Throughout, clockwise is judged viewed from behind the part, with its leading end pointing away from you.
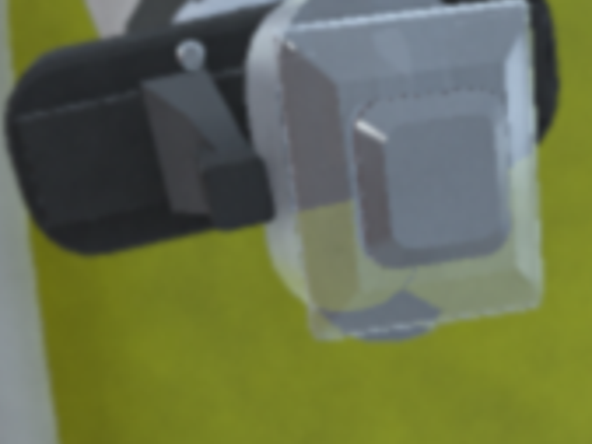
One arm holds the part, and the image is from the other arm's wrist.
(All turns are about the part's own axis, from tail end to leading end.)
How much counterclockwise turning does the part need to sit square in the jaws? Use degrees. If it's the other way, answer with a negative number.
-5
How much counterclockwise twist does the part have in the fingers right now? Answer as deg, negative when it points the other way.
5
